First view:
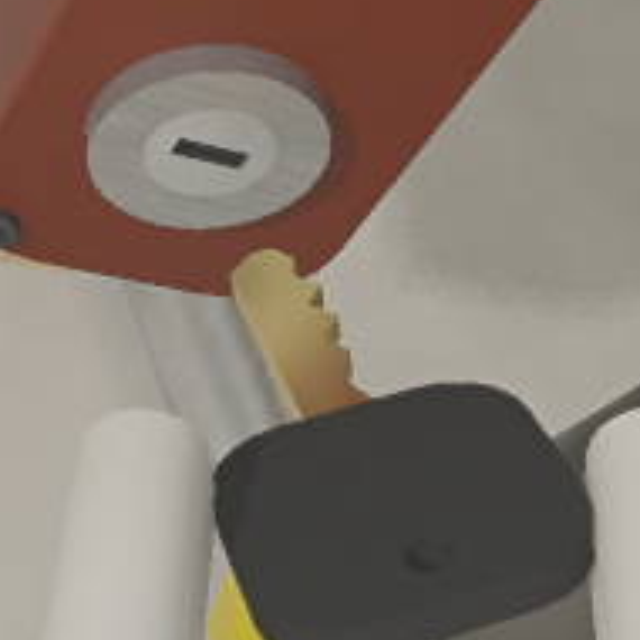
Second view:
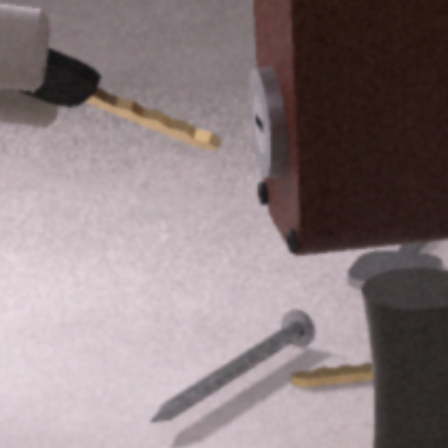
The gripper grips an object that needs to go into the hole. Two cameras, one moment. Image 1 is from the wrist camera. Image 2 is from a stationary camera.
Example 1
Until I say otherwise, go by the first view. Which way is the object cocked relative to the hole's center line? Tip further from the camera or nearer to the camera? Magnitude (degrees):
further, 25 degrees

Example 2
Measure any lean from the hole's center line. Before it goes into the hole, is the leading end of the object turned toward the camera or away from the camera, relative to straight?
away

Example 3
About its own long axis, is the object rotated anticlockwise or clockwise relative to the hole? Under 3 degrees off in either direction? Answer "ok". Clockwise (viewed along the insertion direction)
anticlockwise

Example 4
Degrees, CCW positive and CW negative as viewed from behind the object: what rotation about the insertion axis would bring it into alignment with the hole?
-30°

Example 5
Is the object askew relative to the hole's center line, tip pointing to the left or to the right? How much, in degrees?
left, 11 degrees

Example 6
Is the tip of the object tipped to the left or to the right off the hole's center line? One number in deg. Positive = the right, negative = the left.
-11

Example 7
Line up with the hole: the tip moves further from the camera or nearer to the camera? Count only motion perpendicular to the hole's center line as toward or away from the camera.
nearer

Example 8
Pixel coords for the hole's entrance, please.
(210, 153)

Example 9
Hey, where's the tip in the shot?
(262, 261)

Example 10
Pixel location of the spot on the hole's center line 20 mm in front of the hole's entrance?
(225, 312)

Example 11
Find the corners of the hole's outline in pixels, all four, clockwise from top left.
(179, 137), (250, 154), (239, 169), (169, 153)

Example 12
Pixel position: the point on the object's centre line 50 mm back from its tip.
(416, 545)

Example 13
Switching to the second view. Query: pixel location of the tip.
(218, 145)

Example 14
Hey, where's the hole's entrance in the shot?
(259, 123)

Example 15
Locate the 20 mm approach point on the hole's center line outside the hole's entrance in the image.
(173, 131)

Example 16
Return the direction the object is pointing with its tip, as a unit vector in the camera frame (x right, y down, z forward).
[0.88, 0.31, 0.37]

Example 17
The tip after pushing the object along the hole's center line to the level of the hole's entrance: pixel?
(265, 140)

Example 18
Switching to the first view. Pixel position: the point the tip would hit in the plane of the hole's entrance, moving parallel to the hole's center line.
(252, 178)

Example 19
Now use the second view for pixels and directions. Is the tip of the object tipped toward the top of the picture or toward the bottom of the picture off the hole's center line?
down

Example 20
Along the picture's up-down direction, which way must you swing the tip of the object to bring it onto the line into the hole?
Upward
